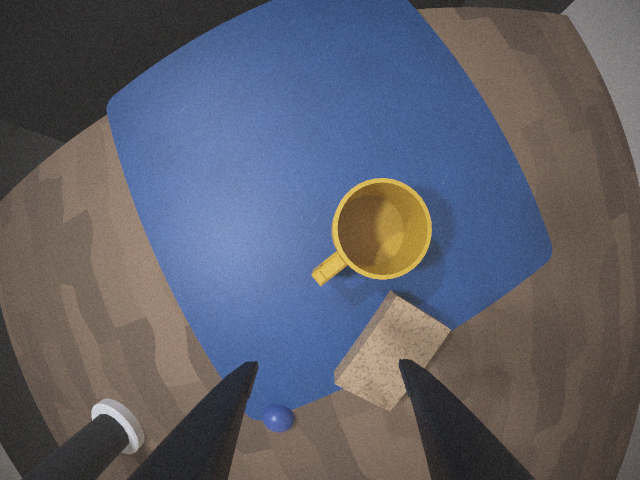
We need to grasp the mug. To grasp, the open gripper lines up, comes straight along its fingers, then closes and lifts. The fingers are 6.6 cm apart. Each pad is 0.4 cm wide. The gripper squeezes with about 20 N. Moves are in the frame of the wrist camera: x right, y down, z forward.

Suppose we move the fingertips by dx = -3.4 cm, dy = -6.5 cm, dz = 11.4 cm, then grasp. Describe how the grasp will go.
A finger hits the mug on the way in.
